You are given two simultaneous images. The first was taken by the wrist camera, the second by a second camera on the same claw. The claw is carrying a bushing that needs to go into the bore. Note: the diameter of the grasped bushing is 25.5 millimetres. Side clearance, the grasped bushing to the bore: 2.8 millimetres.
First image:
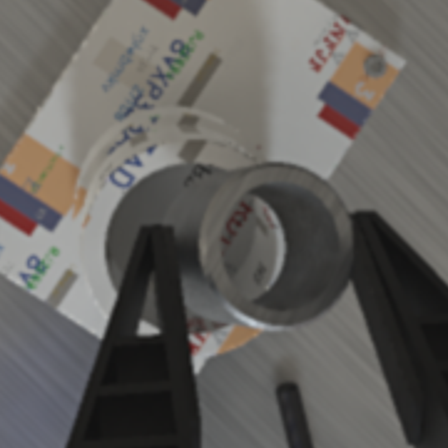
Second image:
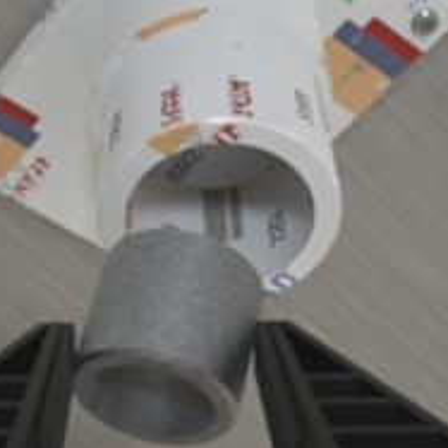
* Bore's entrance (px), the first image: [191, 249]
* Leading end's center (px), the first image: [231, 246]
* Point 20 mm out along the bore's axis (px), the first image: [201, 272]
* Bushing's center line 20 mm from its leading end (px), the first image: [275, 245]
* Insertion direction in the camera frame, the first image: [-0.03, -0.04, 1.00]
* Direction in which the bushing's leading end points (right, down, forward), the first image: [-0.26, 0.15, 0.95]
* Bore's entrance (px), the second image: [219, 220]
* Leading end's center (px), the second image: [184, 282]
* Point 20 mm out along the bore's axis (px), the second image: [226, 307]
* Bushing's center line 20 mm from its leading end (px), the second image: [155, 389]
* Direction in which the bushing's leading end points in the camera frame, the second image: [0.23, -0.80, 0.56]
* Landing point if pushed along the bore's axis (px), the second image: [182, 232]
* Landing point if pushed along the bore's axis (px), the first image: [223, 233]

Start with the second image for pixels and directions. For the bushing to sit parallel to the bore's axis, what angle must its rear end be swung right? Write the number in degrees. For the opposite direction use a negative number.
14

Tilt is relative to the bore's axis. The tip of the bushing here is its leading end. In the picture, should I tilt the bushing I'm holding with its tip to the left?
Yes

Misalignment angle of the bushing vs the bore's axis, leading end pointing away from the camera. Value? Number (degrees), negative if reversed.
-9

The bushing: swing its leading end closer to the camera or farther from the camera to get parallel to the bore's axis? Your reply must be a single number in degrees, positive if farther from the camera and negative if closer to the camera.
9

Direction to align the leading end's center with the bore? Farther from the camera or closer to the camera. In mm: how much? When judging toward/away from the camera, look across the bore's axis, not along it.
Closer, 1.9 mm

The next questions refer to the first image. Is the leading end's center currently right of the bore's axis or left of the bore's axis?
Right
